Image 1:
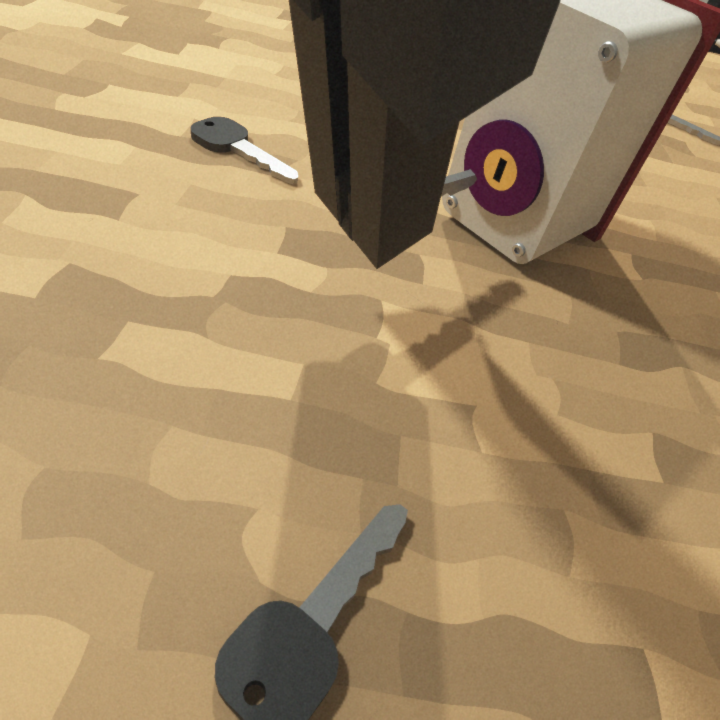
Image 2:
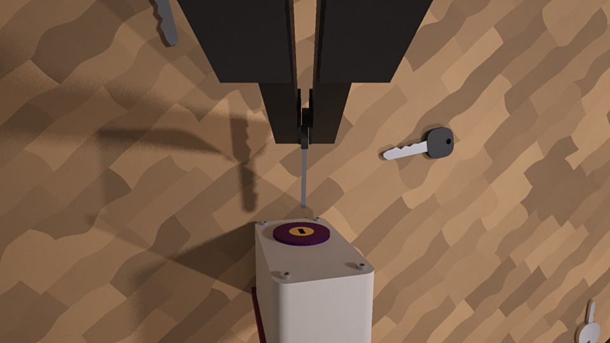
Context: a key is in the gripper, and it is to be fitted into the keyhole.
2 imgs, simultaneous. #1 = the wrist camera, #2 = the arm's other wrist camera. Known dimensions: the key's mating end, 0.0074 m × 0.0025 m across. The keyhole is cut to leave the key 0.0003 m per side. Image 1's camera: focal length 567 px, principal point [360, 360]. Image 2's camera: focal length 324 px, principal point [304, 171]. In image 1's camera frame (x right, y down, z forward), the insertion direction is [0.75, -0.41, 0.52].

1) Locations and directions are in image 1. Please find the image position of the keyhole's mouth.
[499, 170]
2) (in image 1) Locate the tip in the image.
[472, 179]
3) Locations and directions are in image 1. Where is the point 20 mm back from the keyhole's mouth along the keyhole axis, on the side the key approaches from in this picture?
[460, 185]
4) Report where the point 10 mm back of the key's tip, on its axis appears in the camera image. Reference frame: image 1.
[452, 185]
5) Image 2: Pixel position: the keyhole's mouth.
[301, 231]
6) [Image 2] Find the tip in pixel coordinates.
[303, 208]
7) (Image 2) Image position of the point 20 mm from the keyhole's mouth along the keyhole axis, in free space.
[301, 195]
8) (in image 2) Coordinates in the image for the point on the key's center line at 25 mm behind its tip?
[304, 162]
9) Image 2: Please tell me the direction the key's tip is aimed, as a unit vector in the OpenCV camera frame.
[-0.02, 0.97, 0.23]
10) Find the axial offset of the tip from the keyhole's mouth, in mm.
12.8
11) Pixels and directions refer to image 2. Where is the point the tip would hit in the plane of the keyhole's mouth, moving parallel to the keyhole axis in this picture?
[302, 230]
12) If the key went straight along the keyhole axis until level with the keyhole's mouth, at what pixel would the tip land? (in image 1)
[497, 169]
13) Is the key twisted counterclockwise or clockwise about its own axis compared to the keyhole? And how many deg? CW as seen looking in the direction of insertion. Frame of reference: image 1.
15 degrees clockwise
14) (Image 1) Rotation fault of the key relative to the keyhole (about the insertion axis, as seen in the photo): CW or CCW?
CW
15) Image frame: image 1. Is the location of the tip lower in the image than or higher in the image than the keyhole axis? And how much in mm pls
0.4 mm higher
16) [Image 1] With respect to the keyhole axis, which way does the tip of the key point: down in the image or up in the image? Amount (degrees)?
2 degrees down
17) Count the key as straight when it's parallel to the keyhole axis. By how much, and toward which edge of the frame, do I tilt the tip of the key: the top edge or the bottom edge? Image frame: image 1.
2° toward the top edge
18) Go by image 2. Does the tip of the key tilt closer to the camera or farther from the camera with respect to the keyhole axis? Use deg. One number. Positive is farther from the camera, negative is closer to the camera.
3
